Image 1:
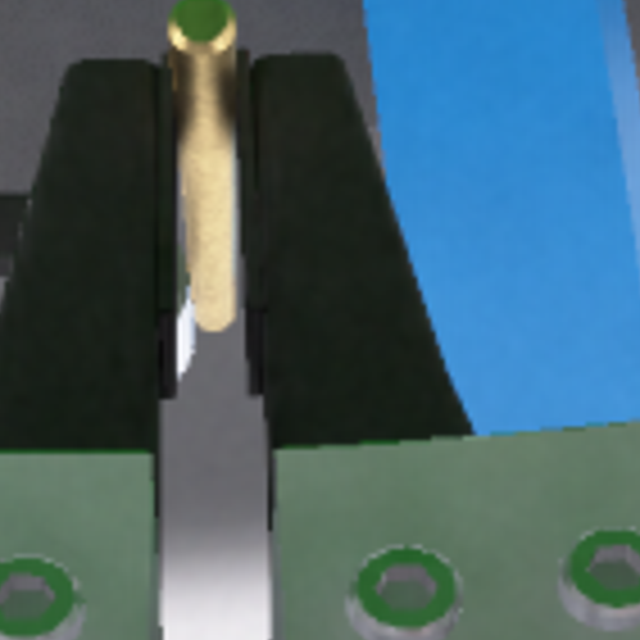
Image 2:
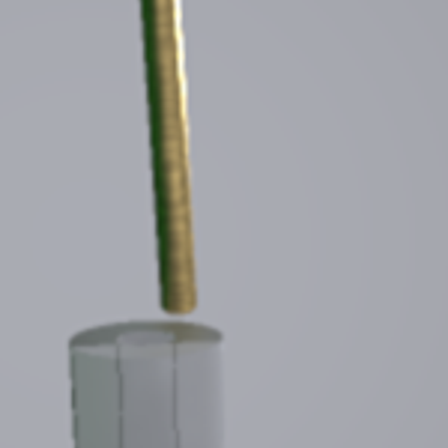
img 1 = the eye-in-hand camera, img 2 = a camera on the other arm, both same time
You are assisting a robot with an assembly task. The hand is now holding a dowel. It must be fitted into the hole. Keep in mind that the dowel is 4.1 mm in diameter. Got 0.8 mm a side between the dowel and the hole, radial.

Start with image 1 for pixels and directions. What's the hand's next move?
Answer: Move the dowel 0.0100 m left and 0.0036 m up in the image. Then push it straight in.

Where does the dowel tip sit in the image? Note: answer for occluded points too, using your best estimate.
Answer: (213, 312)

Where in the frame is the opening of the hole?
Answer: (111, 281)

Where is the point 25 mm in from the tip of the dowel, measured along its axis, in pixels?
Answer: (211, 240)

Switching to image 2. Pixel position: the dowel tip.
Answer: (179, 311)

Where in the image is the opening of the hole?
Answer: (146, 338)

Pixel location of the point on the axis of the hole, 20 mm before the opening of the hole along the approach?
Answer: (138, 137)

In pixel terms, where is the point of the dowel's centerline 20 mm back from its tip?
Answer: (167, 128)

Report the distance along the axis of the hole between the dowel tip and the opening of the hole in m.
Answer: 0.0003 m

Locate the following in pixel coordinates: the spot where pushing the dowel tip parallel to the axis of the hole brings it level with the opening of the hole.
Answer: (179, 314)

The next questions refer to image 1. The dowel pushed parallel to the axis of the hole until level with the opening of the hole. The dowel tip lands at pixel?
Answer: (213, 313)
